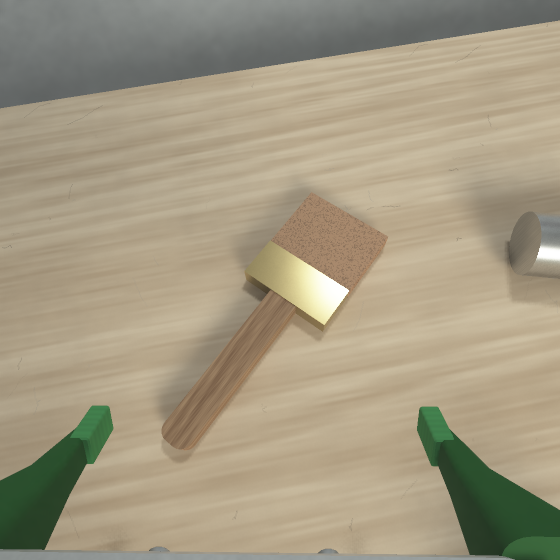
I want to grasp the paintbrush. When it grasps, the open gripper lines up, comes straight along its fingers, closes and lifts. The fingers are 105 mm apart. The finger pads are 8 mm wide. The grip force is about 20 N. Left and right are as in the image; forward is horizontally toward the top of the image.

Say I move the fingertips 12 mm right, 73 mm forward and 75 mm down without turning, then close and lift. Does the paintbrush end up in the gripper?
No
